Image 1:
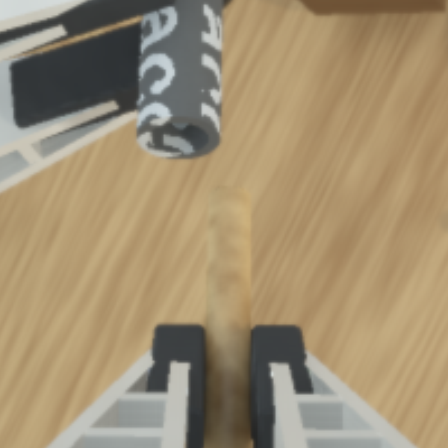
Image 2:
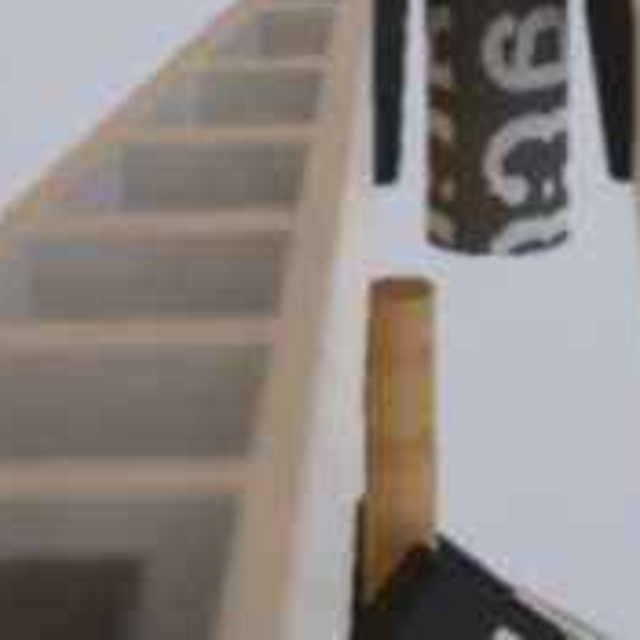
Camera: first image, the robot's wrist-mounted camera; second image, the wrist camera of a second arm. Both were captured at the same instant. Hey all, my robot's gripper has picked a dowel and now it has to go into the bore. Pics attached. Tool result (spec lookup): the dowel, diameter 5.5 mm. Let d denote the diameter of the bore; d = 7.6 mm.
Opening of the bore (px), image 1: [178, 138]
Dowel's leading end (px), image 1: [229, 195]
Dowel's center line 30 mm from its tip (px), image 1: [227, 422]
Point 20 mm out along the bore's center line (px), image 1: [173, 284]
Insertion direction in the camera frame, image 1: [-0.01, -0.85, 0.53]
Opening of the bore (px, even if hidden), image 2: [497, 235]
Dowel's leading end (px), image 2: [399, 285]
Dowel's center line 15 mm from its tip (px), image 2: [399, 484]
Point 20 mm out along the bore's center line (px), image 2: [498, 507]
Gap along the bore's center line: 4.9 mm
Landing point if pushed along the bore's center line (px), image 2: [398, 220]
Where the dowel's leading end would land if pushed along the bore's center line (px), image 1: [230, 161]
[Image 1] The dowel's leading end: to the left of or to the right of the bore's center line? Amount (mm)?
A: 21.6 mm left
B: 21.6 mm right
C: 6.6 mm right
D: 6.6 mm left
C
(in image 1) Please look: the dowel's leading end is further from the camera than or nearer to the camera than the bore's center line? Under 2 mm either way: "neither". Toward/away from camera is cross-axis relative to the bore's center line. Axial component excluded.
Further
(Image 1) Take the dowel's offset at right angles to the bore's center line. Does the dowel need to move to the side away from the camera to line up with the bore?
No
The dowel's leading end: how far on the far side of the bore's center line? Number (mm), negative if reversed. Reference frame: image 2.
4.5
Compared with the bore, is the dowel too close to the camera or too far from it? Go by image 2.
Too far
